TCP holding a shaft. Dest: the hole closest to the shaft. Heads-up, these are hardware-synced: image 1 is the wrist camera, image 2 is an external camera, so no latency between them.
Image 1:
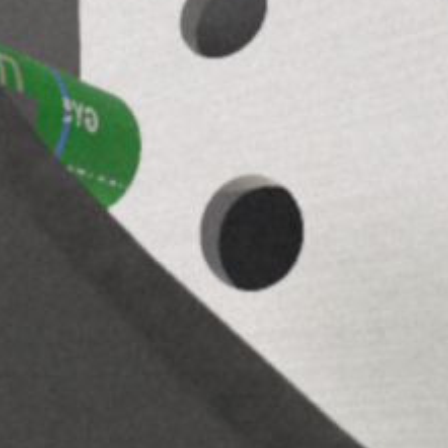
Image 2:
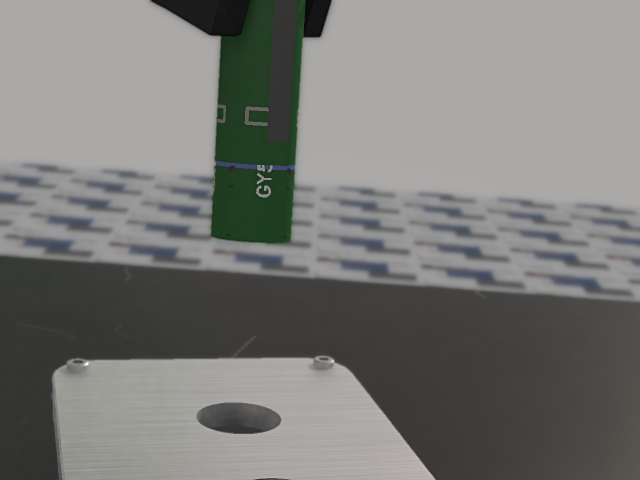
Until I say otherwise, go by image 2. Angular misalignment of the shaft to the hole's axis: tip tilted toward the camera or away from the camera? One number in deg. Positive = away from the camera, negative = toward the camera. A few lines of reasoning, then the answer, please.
If it were straight, the shaft would be seen about 77° from end-on
It's seen about 83° from end-on
Its back end leans 83 - 77 = 6° away from the camera, so its tip points toward the camera
Answer: -6
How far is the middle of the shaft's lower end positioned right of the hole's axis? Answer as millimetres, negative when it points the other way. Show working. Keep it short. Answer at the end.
Tip at [250, 237], hole at [238, 417]
Gap along the axis ≈ 36.5 mm
Pushed straight in, it lands at [240, 416]
Its miss has a component of 1.1 px right
Scale that way ≈ 5.03 px/mm
Offset = 1.1 / 5.03 = 0.2 mm
Answer: +0.2
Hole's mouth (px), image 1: [249, 231]
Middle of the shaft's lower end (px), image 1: [91, 150]
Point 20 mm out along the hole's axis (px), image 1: [169, 186]
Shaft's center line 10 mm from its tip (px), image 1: [39, 131]
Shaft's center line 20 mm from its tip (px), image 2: [256, 133]
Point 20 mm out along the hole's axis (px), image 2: [244, 321]
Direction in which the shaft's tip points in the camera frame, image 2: [-0.06, 0.99, 0.12]
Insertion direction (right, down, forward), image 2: [-0.07, 0.97, 0.23]
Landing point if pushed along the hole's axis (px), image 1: [247, 237]
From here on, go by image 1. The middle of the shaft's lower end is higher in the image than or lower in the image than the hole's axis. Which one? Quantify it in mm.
Lower, 0.9 mm
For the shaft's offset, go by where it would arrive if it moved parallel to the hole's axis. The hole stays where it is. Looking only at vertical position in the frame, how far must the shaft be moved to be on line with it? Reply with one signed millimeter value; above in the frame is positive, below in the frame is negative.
+0.9 mm
